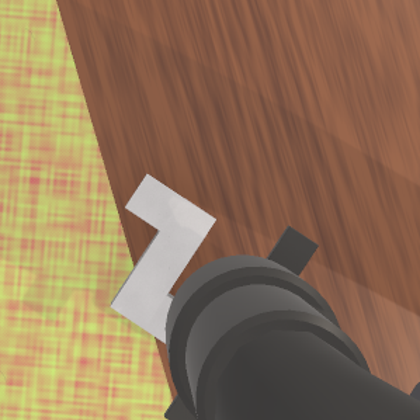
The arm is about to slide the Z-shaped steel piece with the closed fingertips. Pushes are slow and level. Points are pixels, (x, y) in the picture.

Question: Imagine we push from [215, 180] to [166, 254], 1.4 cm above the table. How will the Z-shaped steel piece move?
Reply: It slides along with almost no turn.

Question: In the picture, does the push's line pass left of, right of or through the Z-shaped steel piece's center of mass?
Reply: Through it

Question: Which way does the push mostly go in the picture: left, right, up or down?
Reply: down
